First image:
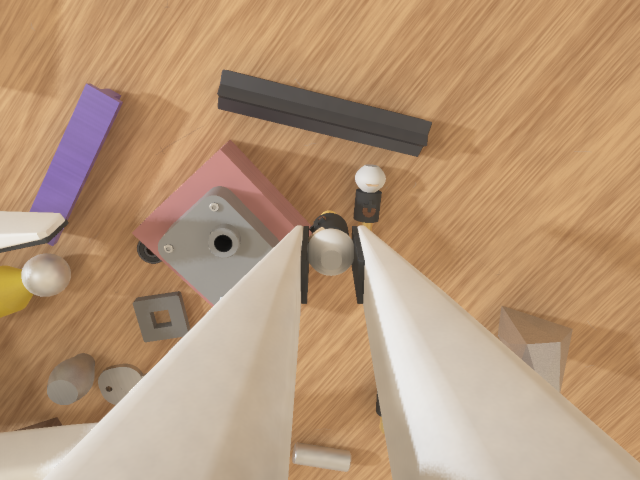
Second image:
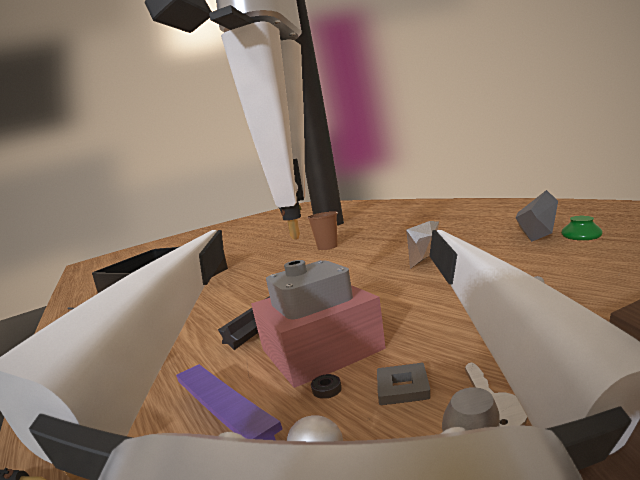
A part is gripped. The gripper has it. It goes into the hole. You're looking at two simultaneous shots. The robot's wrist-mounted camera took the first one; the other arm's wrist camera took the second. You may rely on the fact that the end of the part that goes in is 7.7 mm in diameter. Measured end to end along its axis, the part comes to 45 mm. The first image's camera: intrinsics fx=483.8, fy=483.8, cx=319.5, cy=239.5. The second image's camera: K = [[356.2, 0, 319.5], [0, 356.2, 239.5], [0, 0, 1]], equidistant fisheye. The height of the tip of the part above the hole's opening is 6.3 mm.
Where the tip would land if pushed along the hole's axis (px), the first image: (327, 212)
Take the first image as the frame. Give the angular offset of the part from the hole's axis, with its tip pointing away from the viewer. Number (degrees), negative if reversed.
-2
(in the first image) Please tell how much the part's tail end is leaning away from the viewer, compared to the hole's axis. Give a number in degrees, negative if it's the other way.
2
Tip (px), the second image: (295, 238)
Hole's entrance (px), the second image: (294, 262)
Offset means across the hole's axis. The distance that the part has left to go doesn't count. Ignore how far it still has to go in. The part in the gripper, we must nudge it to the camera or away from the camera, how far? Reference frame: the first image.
Away from the camera, 18 mm.
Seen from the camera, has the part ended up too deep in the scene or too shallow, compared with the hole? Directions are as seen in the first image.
Too shallow
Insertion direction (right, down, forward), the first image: [-0.06, -0.32, 0.94]
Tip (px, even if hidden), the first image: (328, 217)
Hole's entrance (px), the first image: (223, 243)
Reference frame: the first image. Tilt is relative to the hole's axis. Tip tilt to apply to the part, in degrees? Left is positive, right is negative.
+3°
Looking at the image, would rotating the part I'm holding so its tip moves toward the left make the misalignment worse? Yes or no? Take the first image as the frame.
No
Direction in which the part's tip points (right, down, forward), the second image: [0.15, 0.95, 0.26]
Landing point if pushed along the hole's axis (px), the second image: (297, 246)
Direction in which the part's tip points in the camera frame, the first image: [0.00, -0.35, 0.94]
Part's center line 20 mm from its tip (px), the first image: (329, 233)
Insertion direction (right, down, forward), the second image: [0.17, 0.97, 0.20]
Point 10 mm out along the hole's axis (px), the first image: (220, 251)
